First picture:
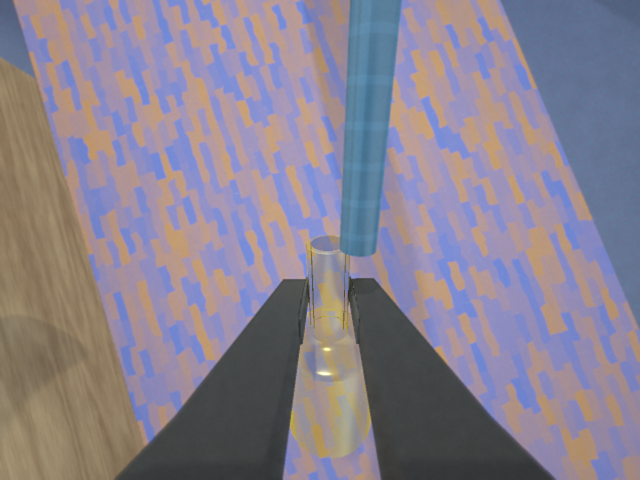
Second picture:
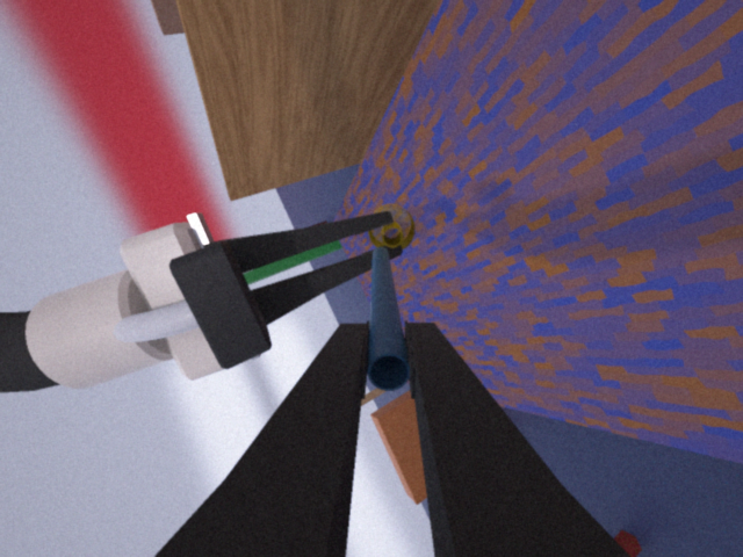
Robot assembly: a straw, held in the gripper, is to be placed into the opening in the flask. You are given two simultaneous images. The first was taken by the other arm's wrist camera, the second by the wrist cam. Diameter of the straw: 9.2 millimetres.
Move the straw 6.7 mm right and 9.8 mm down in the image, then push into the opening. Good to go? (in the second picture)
No. That move goes the wrong way. Move the straw 6.7 mm right and 9.8 mm up in the image. Then guide it straight in.
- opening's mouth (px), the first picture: (328, 243)
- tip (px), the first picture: (357, 248)
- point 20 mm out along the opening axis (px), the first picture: (327, 171)
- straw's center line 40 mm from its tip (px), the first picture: (371, 57)
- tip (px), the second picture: (380, 254)
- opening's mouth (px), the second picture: (392, 236)
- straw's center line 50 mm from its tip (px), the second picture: (382, 279)
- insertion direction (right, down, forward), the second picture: [0.04, -0.26, 0.97]
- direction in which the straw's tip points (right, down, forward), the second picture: [0.01, -0.28, 0.96]
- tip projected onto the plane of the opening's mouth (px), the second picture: (380, 253)
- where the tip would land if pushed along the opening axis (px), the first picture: (357, 258)
